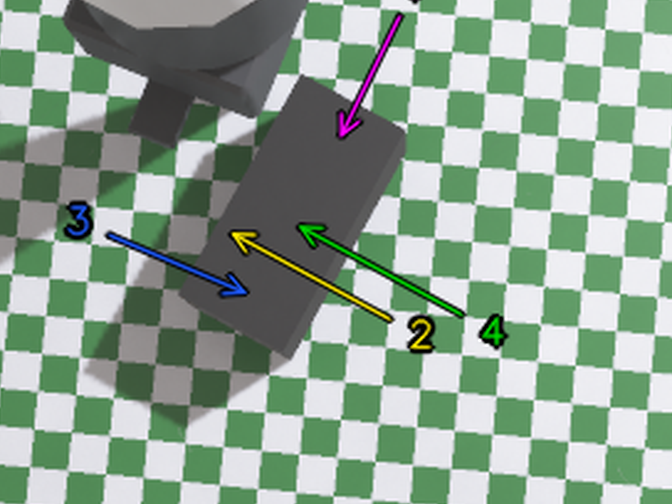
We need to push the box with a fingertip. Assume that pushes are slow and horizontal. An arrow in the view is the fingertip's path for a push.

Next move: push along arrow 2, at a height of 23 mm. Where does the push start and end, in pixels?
From (390, 319) to (233, 234)

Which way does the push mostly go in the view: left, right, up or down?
left

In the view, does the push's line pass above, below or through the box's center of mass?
Below it

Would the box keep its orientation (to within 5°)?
No
